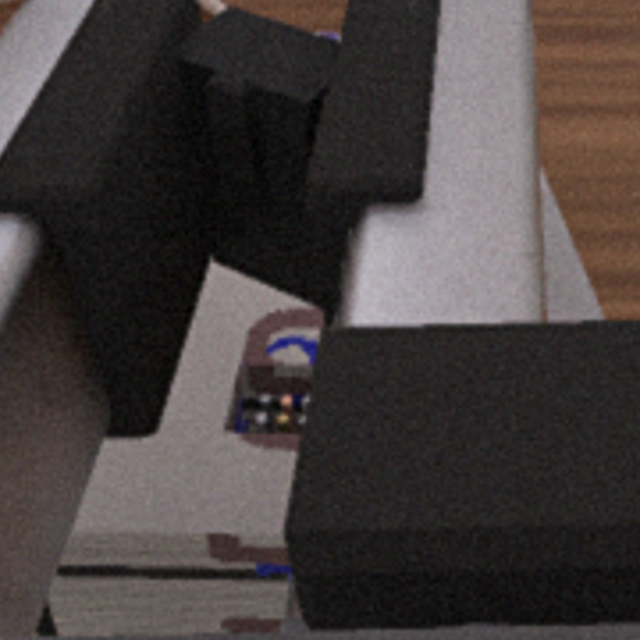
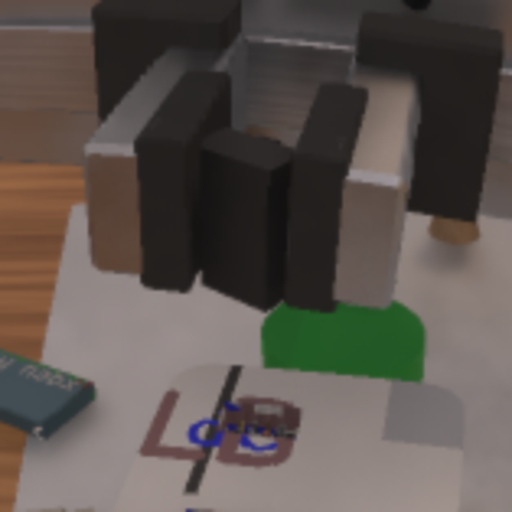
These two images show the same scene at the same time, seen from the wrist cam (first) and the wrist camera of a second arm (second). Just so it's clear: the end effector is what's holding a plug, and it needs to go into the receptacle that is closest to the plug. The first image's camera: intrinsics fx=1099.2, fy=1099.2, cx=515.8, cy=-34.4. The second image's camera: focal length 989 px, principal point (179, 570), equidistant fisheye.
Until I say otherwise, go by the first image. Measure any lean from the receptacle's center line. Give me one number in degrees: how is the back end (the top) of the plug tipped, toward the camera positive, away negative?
-2°

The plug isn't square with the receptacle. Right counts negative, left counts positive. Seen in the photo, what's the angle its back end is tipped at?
3°

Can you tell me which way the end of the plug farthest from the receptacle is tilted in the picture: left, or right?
Left

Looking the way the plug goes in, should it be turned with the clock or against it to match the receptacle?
Against it

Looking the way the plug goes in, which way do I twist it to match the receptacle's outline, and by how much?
Counterclockwise, 28°

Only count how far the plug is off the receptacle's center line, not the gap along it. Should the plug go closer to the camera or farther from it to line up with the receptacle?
Farther

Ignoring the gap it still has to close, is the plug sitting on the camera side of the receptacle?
Yes

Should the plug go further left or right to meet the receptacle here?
left

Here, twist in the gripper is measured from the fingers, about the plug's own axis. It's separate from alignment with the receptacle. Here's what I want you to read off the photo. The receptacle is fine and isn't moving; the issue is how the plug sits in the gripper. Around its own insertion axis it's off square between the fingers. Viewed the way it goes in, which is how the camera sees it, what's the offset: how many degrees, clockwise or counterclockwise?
28 degrees clockwise

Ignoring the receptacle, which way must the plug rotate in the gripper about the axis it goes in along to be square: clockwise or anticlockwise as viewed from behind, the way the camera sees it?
anticlockwise

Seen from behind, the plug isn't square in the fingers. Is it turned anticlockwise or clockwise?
clockwise
